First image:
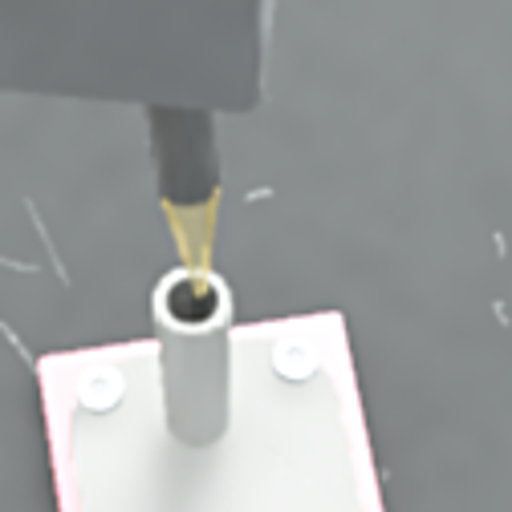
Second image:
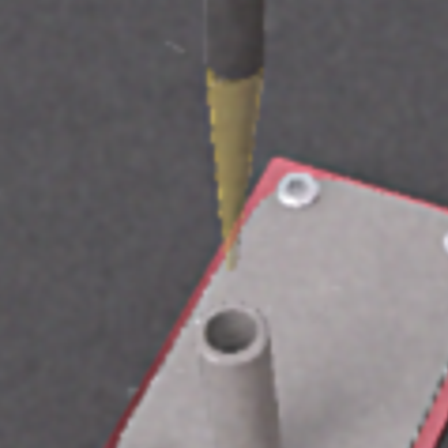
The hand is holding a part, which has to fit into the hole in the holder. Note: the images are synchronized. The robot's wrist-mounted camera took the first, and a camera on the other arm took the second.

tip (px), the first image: (200, 290)
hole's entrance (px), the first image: (192, 300)
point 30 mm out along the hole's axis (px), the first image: (185, 171)
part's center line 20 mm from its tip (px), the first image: (193, 226)
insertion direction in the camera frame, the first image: [0.00, 0.33, 0.94]
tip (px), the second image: (231, 268)
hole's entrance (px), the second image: (231, 331)
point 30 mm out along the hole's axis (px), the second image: (208, 175)
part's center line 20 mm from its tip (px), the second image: (233, 148)
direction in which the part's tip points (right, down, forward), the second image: [-0.08, 0.70, 0.71]
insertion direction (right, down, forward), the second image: [0.01, 0.62, 0.78]
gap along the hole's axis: 9 mm
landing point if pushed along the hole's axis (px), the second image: (237, 309)
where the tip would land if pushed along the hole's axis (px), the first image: (201, 323)
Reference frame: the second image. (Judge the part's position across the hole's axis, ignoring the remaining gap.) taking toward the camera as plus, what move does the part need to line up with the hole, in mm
+3 mm
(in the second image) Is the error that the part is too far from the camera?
Yes
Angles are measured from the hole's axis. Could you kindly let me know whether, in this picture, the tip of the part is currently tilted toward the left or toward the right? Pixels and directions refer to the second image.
The tip is tilted toward the left.
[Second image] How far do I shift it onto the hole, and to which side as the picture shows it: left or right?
1 mm to the left
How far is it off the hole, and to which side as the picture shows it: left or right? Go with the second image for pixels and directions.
1 mm to the right
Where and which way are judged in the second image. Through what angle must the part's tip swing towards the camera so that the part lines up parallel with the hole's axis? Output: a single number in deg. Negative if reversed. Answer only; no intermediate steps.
-5
